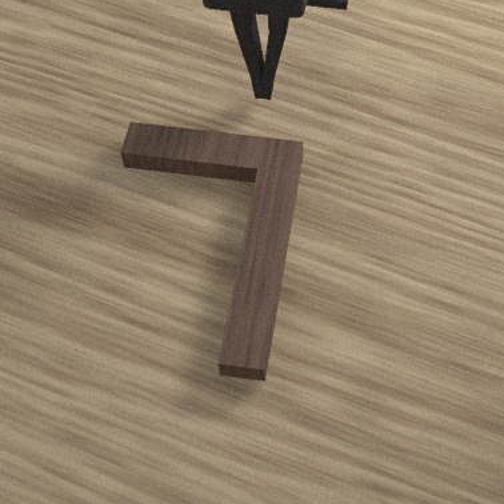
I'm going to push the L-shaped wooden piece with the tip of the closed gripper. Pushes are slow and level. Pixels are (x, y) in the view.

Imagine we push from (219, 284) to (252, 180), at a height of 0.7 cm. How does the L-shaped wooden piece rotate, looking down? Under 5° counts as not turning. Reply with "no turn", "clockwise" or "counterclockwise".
no turn
